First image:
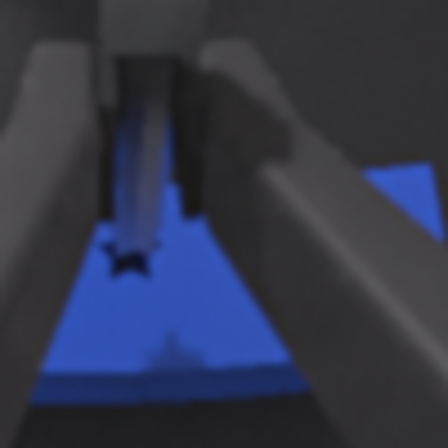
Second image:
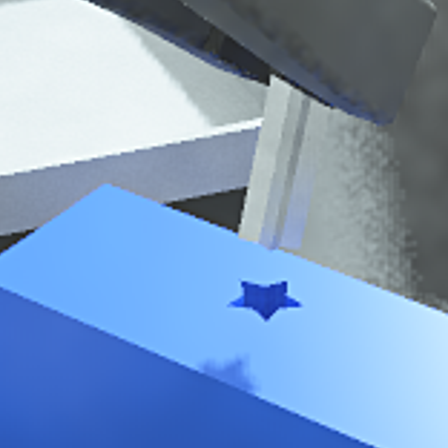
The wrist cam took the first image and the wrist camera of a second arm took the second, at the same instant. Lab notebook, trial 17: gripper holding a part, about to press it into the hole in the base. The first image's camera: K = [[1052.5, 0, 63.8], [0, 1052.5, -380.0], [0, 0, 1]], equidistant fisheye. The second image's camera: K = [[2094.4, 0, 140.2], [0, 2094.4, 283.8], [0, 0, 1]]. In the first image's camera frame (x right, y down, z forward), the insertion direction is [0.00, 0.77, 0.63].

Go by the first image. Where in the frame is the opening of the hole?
(129, 253)

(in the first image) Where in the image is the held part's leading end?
(133, 235)

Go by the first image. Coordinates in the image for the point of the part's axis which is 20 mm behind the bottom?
(140, 155)

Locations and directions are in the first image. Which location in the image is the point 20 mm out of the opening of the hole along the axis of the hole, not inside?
(136, 214)

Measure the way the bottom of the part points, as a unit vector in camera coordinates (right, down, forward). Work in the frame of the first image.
[0.00, 0.93, 0.38]

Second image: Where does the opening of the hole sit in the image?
(265, 298)

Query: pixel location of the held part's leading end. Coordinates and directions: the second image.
(268, 240)

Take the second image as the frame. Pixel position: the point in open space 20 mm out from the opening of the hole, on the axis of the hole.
(270, 174)

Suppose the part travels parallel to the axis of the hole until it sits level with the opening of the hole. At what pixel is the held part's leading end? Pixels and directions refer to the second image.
(265, 298)

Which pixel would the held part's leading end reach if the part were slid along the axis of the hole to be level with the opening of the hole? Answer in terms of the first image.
(130, 253)

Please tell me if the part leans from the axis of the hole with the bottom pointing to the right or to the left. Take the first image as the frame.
right

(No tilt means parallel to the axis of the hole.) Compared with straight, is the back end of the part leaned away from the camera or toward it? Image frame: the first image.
Away from the camera

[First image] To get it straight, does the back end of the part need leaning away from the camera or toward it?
Toward the camera

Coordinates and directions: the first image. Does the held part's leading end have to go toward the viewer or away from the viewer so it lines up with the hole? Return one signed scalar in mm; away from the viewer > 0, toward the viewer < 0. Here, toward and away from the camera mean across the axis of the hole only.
0.0
